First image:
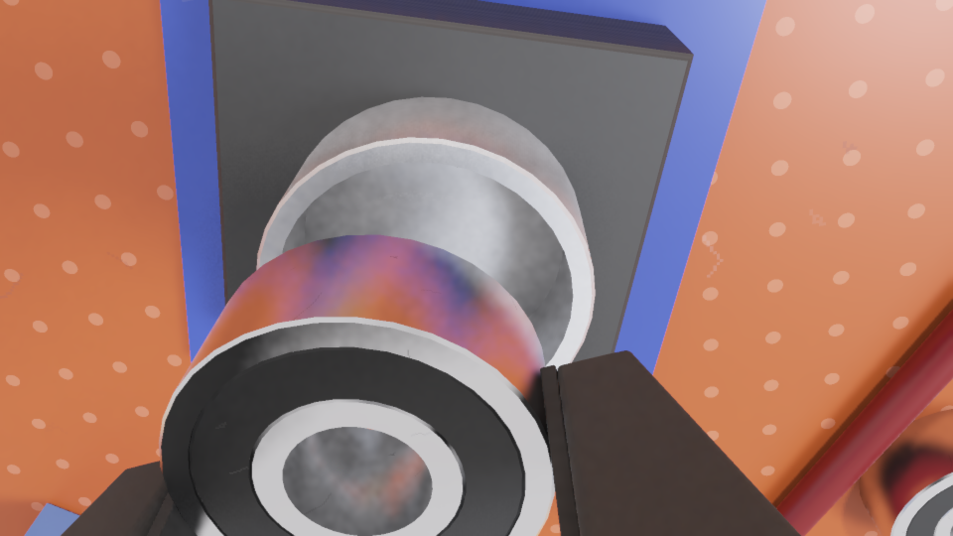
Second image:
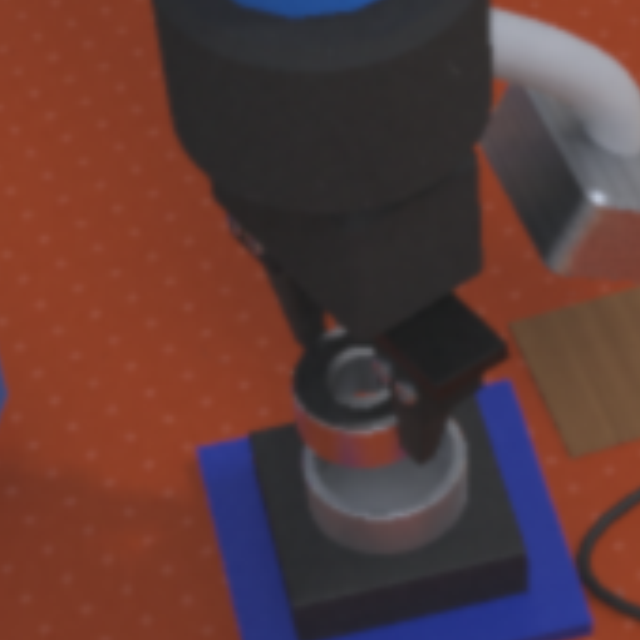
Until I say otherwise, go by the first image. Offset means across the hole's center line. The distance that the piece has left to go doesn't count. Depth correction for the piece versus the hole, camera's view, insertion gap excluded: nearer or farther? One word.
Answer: nearer

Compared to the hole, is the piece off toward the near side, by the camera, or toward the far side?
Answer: Toward the far side, 3 mm.

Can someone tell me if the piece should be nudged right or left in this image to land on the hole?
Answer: It should be nudged right.

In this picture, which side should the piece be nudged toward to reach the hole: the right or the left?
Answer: It should be nudged toward the right.

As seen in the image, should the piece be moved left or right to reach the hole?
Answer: Right
